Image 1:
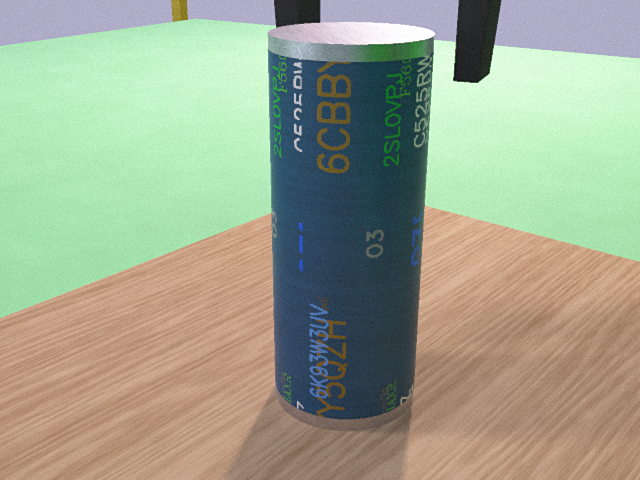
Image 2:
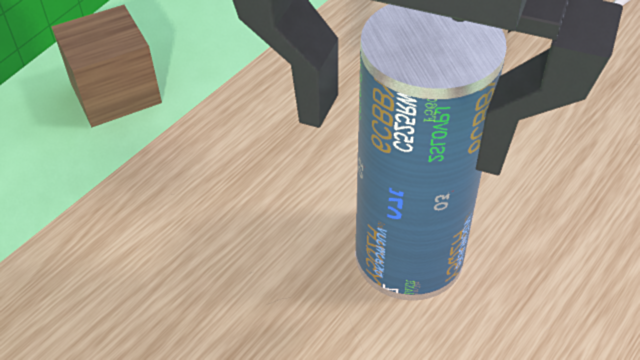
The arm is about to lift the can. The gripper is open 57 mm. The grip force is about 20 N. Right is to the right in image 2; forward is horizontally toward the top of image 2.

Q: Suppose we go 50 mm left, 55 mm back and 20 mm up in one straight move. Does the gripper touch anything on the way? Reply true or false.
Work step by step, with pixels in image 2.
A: Path of the gripper's tip: (403, 129) to (252, 215)
Height above the table: 117 mm to 137 mm
Nothing is in the way.
Answer: false
